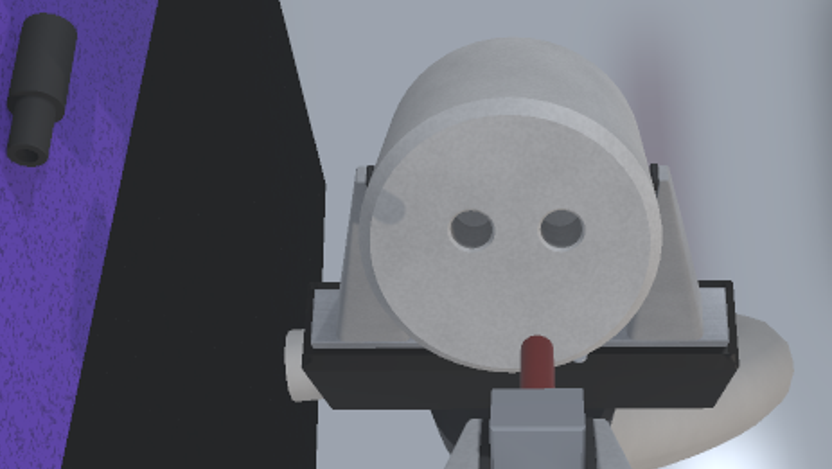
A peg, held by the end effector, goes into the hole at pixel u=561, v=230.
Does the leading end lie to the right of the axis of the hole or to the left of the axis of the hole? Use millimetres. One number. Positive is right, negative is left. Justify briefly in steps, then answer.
Leading end at [537, 349], hole at [561, 230]
Gap along the axis ≈ 18.2 mm
Pushed straight in, it lands at [536, 300]
Its miss has a component of 26.4 px left
Scale that way ≈ 5.27 px/mm
Offset = 26.4 / 5.27 = 5.0 mm
Answer: -5.0
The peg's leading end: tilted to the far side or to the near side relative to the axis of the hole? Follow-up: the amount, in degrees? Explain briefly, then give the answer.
Leading end at [537, 349]
30 mm back along its center line: [537, 450]
If it were straight, that would be at [537, 450]
The difference has a component of 0.0 px to the far side
At about 5.4 px/mm, that's 0.0 / 5.4 = 0.0 mm
Its tail end leans asin(0.0 / 30) = 0° that way
Answer: 0°
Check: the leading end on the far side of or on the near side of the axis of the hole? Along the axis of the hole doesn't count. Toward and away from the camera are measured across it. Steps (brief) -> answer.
Leading end at [537, 349], hole at [561, 230]
Gap along the axis ≈ 18.2 mm
Pushed straight in, it lands at [536, 300]
Its miss has a component of 69.5 px to the far side
Scale that way ≈ 4.72 px/mm
Offset = 69.5 / 4.72 = 14.7 mm
Answer: Far side
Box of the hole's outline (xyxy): [540, 211, 582, 249]
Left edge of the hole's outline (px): [540, 231]
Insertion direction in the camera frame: [0.01, -0.42, 0.91]
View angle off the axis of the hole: 25°
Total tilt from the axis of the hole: 0°
